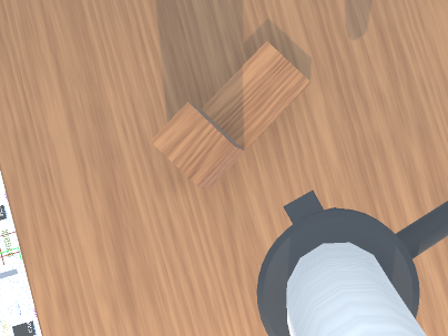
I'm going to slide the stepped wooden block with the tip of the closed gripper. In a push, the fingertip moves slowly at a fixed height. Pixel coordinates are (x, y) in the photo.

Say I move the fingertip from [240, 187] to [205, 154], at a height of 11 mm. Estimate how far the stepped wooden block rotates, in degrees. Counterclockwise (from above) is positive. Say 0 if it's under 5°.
-25
